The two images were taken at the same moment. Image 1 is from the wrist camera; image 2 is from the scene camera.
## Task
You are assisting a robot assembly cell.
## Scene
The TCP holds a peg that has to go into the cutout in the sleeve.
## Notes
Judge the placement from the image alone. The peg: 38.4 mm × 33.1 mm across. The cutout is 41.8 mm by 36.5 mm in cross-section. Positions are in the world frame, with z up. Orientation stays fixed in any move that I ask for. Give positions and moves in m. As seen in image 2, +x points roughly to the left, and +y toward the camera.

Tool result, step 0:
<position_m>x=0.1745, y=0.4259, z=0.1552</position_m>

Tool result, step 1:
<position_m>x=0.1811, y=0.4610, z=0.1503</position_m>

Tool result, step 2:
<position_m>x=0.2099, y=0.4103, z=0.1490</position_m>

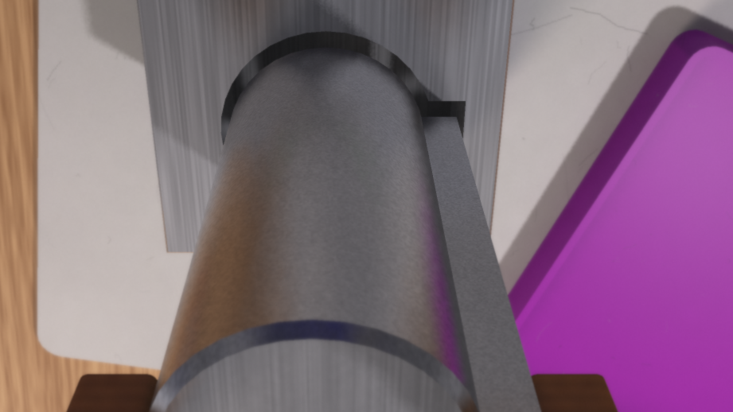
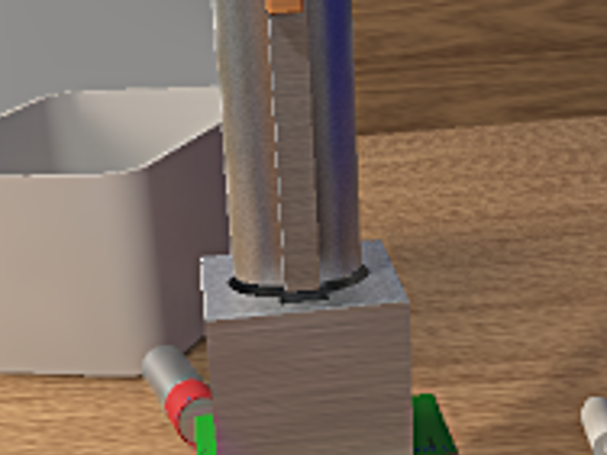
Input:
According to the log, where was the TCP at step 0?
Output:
x=0.1745, y=0.4259, z=0.1552
